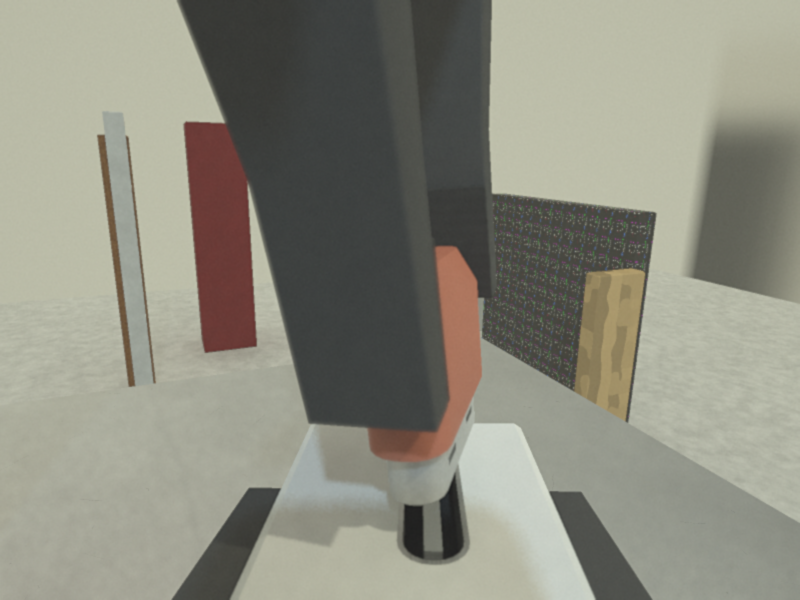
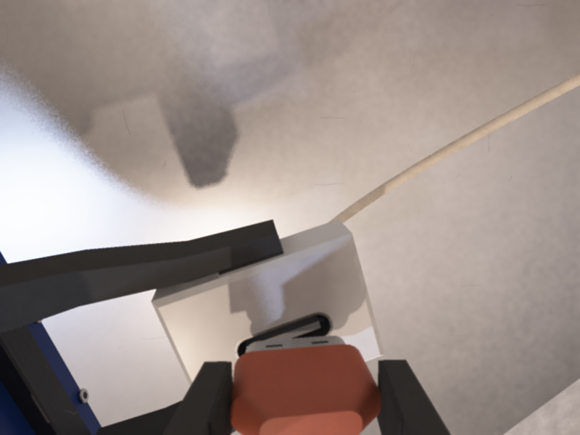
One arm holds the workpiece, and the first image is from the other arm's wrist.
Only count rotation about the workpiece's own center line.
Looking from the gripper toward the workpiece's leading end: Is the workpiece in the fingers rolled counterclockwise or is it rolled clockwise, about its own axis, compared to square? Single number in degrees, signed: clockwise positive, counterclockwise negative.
0
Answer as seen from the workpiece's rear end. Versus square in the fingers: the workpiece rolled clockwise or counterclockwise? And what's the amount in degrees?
0°
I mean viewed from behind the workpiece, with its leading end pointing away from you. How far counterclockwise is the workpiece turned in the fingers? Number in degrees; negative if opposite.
0
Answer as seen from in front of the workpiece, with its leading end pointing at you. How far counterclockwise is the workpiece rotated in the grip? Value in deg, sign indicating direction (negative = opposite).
0
